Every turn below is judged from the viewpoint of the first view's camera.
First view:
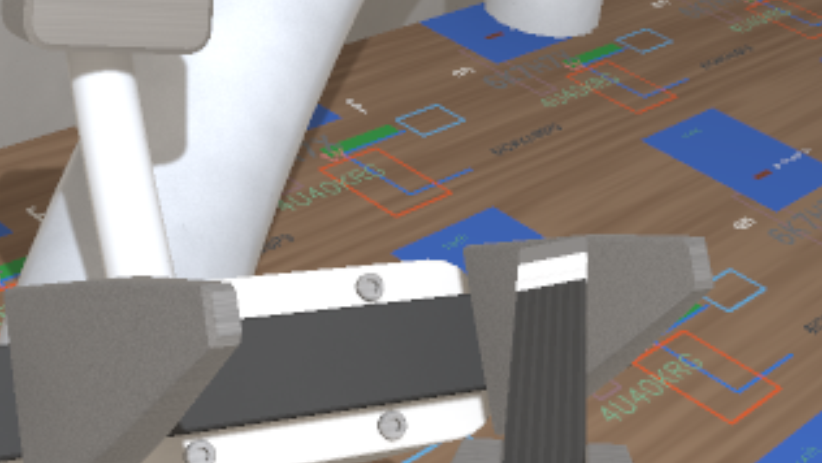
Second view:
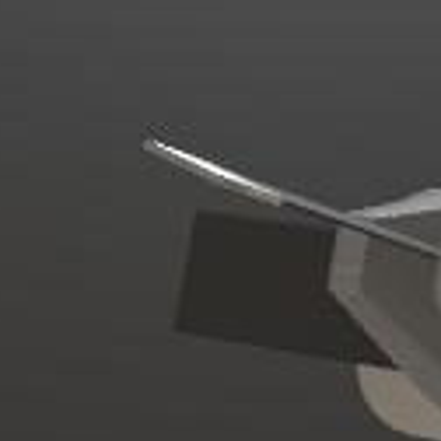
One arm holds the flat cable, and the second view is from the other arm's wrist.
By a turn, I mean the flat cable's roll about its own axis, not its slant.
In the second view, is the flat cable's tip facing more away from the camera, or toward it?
toward
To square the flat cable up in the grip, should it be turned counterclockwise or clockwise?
clockwise
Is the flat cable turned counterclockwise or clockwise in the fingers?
counterclockwise
